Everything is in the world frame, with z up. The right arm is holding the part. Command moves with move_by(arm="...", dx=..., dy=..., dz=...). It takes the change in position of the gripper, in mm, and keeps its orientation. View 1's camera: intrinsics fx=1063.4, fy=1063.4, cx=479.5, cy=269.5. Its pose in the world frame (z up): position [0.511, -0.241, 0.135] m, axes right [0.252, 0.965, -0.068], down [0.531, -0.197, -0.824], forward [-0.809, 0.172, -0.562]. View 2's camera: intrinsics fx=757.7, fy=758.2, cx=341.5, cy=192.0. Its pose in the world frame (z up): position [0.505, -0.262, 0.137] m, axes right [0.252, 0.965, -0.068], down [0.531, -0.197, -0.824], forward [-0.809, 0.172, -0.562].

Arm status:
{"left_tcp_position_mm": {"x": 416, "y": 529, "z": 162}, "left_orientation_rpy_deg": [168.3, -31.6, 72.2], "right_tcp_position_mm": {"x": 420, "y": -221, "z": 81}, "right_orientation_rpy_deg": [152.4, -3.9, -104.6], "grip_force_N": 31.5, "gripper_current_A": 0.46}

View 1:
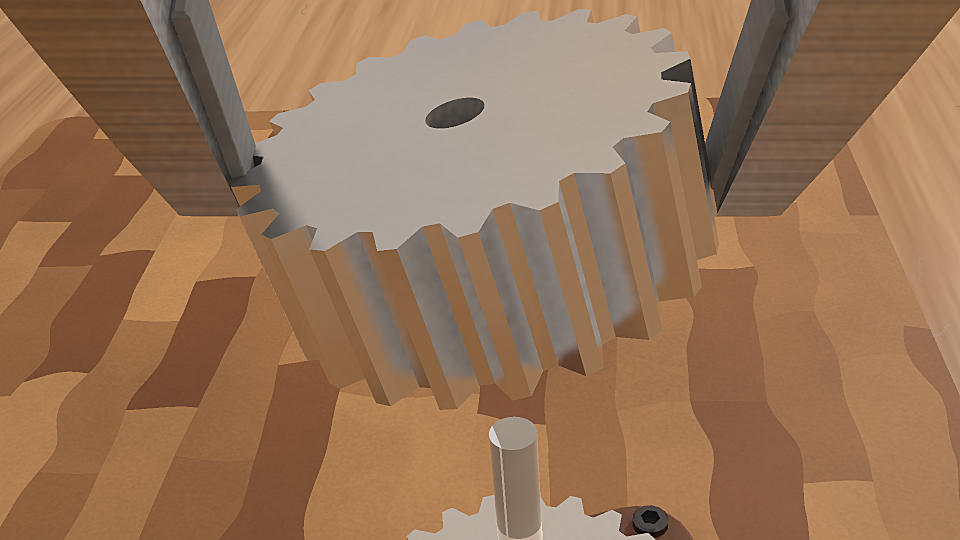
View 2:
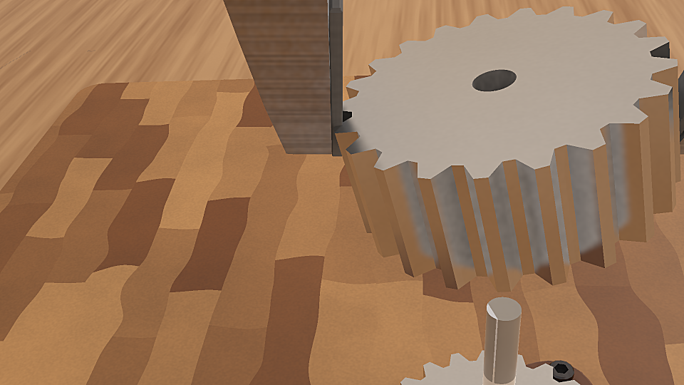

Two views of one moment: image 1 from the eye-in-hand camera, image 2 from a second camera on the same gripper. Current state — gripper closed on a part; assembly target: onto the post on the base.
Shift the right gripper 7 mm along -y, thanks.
move_by(arm="right", dx=0, dy=-7, dz=0)
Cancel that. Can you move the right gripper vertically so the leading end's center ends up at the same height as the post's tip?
move_by(arm="right", dx=0, dy=0, dz=-24)
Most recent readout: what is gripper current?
0.46 A
